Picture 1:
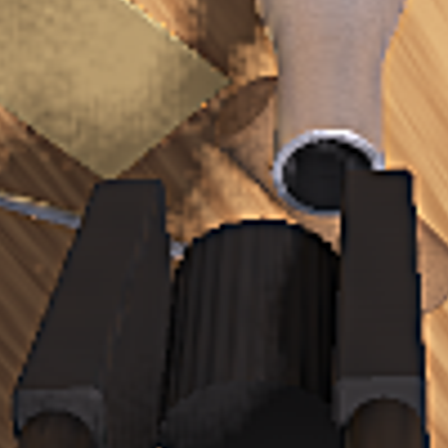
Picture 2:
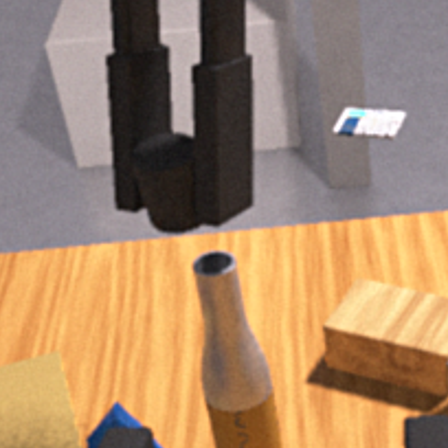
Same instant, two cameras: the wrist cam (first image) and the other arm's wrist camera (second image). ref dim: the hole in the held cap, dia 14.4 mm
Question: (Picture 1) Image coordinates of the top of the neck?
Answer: (328, 175)

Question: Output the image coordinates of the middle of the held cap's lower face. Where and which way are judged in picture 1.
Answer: (261, 278)

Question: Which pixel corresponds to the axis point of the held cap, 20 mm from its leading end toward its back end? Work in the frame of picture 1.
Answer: (254, 434)

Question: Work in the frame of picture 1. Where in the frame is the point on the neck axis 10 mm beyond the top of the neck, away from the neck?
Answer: (327, 234)

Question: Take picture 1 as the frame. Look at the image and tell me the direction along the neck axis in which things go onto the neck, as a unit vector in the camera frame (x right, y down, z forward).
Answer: [-0.01, -0.57, 0.82]

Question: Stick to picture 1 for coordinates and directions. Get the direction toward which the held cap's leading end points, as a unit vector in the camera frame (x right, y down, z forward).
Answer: [-0.01, -0.64, 0.77]

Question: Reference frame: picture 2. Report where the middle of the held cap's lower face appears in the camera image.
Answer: (181, 213)

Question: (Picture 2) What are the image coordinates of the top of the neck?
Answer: (213, 262)

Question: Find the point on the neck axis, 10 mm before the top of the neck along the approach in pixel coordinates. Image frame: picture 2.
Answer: (208, 233)

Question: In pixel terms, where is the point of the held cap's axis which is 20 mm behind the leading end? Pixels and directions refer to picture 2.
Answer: (165, 153)

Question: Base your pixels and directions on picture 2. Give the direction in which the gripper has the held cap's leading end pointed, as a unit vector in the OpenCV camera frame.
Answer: [0.11, 0.71, 0.69]

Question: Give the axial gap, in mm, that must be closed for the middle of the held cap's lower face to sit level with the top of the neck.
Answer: 16 mm

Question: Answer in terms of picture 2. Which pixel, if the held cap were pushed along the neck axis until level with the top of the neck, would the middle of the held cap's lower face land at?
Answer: (191, 259)

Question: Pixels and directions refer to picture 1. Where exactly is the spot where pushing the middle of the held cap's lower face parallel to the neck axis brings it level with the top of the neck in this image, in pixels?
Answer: (267, 182)

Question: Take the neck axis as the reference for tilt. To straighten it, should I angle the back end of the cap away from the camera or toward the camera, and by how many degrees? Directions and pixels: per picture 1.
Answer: Toward the camera, 5 degrees

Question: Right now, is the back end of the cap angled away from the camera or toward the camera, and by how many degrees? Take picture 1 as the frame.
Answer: Away from the camera, 5 degrees

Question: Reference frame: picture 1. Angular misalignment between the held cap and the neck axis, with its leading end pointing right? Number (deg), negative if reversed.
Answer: -1

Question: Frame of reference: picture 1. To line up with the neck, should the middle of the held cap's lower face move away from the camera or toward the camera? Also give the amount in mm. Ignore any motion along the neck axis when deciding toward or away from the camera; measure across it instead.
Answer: toward, 1 mm
